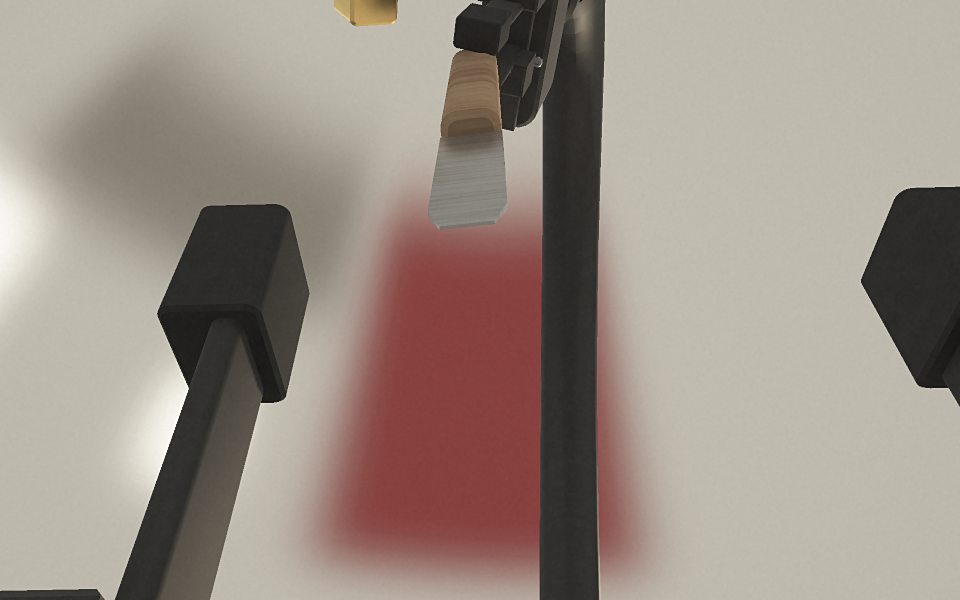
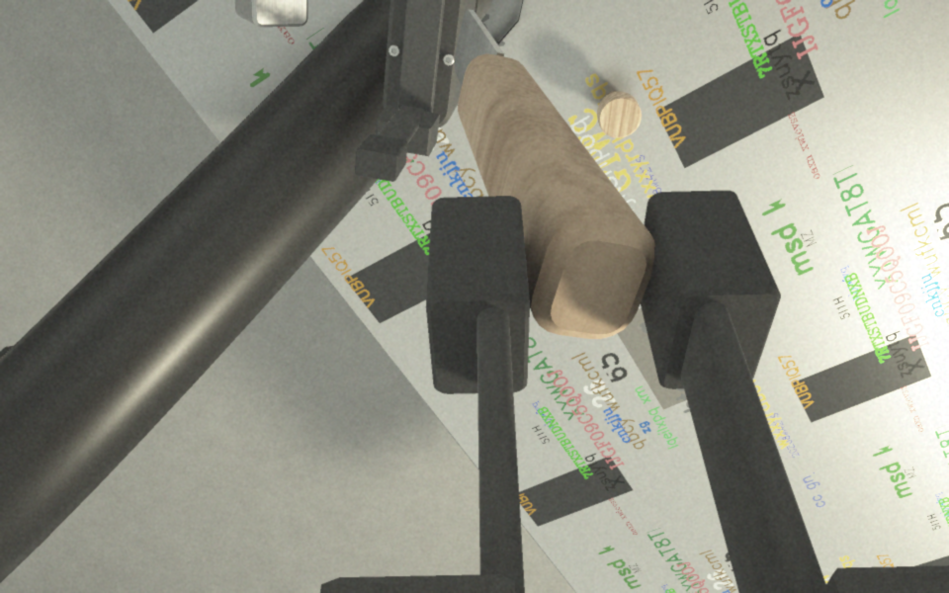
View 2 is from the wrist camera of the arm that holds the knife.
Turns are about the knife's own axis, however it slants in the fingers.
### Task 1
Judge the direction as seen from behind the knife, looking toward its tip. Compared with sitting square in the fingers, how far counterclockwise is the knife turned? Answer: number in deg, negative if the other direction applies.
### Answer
-15

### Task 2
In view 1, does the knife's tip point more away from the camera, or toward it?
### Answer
toward

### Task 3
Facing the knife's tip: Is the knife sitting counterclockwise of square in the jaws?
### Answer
yes
